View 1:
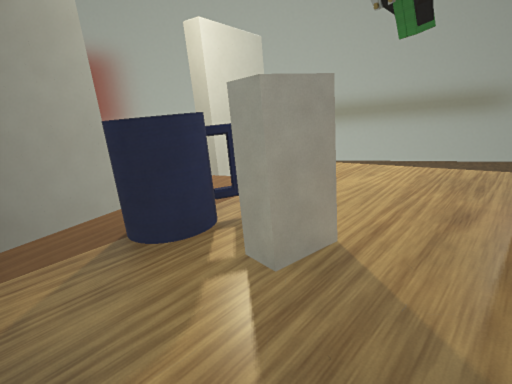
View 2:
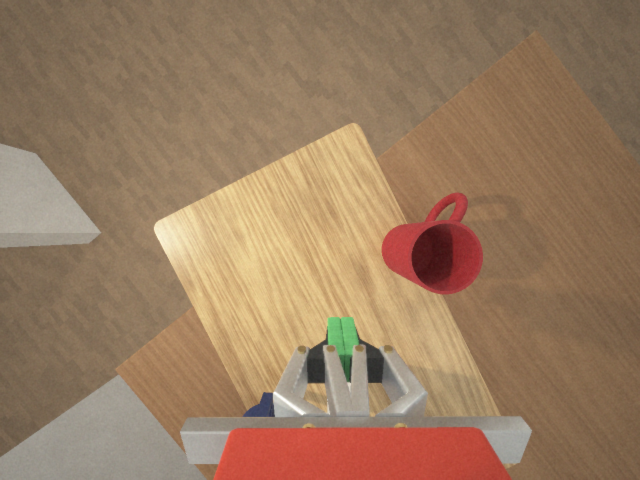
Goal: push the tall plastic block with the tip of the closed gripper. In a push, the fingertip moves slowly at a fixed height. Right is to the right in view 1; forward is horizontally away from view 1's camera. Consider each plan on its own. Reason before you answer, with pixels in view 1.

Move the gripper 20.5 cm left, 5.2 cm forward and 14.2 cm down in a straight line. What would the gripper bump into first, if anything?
Path of the gripper's tip: (417, 33) to (191, 210)
Height above the table: 13.9 cm to -0.2 cm
After 15.6 cm, a finger hits the mug at (234, 124).
Answer: The mug

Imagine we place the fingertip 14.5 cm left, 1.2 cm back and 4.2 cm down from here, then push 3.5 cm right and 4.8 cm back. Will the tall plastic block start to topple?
Center of mass: (287, 169)
Path: (231, 108) to (282, 103)
The push is 9.7 cm up, and the edge of the base is 1.6 cm past the center of mass.
Tipping takes table friction over about 0.2, and most tables have more.
Answer: Yes

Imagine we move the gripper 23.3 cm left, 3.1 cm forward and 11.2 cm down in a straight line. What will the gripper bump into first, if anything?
Path of the gripper's tip: (417, 33) to (153, 191)
Height above the table: 13.9 cm to 2.7 cm
After 14.5 cm, a finger hits the mug at (235, 125).
Answer: The mug
